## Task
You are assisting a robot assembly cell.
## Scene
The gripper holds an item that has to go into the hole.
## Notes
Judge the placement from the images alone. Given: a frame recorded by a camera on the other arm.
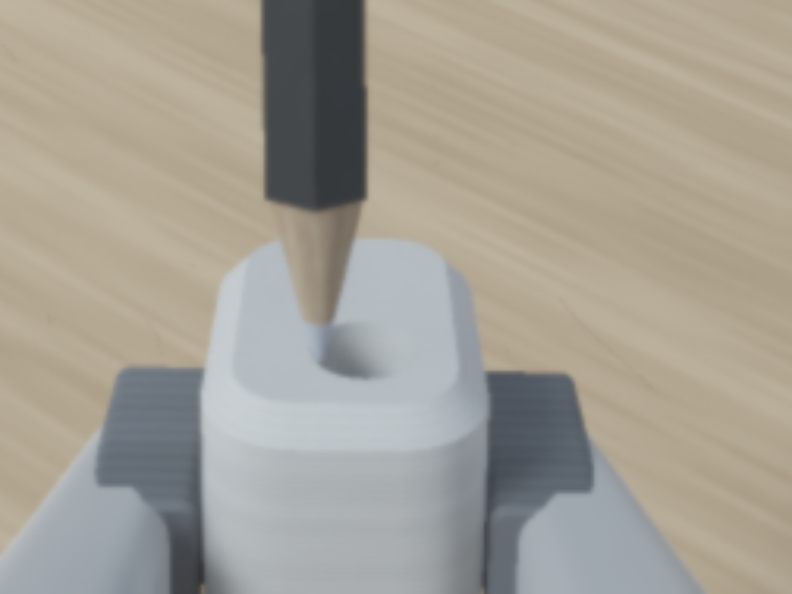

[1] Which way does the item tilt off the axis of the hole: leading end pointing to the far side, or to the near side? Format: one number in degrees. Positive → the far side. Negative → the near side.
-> -0.6
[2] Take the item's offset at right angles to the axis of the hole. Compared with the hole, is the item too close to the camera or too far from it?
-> Too close
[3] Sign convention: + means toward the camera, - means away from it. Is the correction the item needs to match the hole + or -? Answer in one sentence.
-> The correction is -.
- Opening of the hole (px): (364, 349)
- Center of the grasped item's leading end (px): (319, 358)
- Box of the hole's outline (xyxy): [310, 321, 418, 379]
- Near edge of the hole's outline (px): (364, 379)
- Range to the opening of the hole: 12.4 cm
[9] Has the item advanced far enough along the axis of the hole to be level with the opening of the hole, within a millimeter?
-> No
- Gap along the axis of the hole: 11.3 mm
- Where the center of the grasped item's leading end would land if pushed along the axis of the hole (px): (318, 516)
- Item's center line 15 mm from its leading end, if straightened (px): (320, 136)
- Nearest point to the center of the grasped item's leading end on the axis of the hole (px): (366, 215)
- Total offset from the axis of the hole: 20.6 mm
